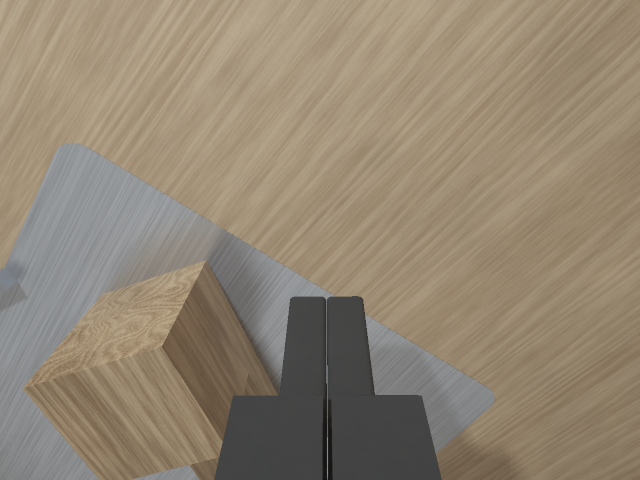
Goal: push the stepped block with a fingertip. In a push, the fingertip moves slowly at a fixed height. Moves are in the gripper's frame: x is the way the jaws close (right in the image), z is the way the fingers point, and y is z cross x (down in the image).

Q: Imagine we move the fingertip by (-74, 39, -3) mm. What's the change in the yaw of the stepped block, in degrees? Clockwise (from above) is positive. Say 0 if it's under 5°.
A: -26

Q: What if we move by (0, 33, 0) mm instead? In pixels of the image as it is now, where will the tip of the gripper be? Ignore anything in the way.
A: (327, 376)

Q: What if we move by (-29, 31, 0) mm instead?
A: (254, 372)

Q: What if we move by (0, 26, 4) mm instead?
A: (326, 355)

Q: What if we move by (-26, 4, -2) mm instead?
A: (257, 324)

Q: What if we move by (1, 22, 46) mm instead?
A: (328, 287)

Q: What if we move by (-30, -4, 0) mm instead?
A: (245, 303)

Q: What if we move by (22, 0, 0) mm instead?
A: (385, 311)
